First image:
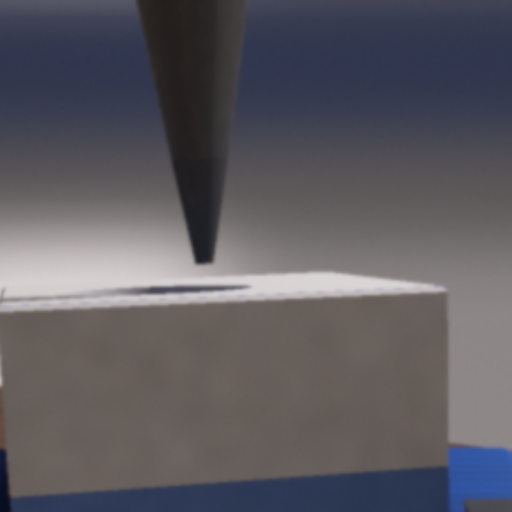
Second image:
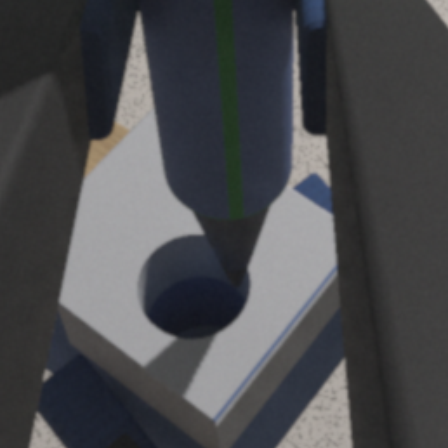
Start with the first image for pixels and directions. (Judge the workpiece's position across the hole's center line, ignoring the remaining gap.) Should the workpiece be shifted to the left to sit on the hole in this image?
Yes
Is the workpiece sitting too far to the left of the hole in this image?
No
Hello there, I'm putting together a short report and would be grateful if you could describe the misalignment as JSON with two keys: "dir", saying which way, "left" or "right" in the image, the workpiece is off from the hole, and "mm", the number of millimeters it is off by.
{"dir": "right", "mm": 4.6}
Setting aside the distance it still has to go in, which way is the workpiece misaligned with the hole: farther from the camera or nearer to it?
Nearer
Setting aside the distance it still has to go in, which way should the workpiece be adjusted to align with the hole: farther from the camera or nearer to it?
Farther
